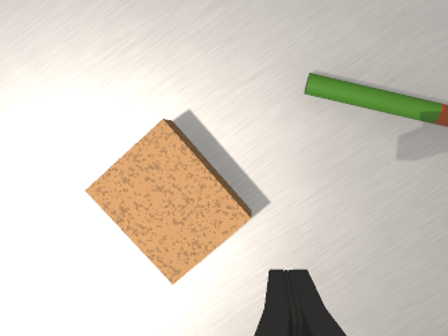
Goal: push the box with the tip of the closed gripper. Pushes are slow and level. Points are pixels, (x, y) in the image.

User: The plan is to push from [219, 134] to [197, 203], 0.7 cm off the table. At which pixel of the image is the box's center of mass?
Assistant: [172, 201]

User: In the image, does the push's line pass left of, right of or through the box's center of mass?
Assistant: Right of it

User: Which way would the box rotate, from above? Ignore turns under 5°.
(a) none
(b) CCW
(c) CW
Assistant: c
